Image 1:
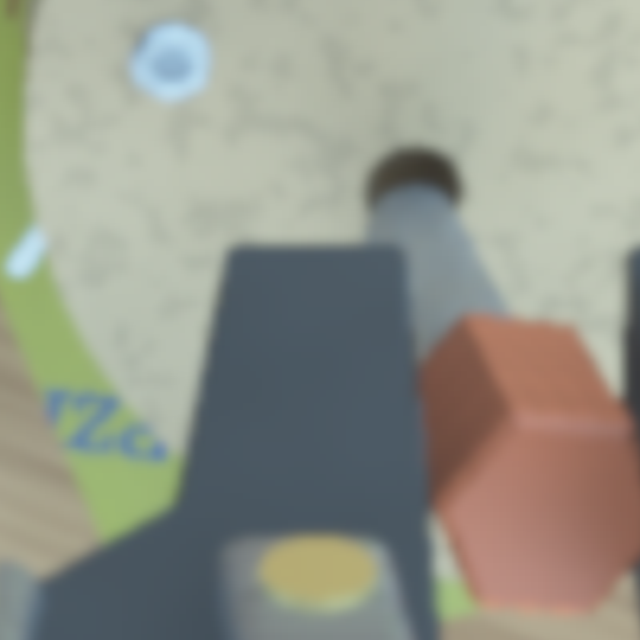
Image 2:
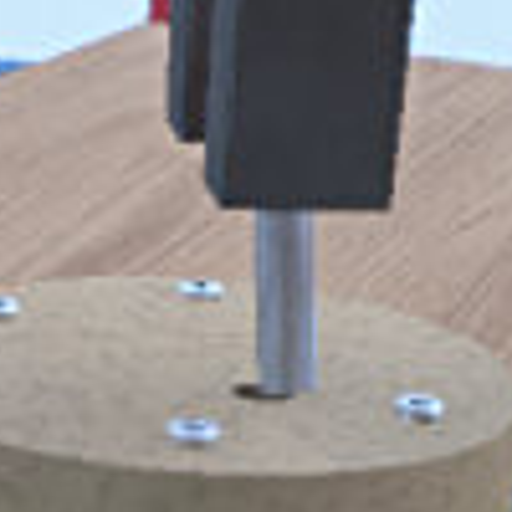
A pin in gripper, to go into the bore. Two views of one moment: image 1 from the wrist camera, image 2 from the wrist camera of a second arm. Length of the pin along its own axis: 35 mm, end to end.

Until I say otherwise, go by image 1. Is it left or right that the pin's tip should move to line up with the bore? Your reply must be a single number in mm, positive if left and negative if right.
-0.6

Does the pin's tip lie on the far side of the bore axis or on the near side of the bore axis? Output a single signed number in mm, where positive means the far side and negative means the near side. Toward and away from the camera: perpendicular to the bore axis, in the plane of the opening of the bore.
2.1

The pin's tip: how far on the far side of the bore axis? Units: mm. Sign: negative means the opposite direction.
2.1

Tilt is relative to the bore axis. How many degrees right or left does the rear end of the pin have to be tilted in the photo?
5° left.

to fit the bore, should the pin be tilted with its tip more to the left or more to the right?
right
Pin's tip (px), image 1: (412, 231)
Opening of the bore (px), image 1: (413, 191)
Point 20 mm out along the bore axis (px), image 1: (460, 374)
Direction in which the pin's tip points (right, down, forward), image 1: [-0.14, -0.28, 0.95]
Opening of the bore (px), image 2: (263, 392)
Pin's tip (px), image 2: (288, 387)
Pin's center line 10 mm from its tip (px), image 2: (285, 277)
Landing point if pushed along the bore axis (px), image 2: (287, 393)
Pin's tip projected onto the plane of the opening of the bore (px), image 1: (411, 226)

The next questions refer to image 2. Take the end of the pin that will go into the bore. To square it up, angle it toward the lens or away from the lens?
Away from the lens

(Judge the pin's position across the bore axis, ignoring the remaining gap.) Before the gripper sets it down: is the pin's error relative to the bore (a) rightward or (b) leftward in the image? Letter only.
a
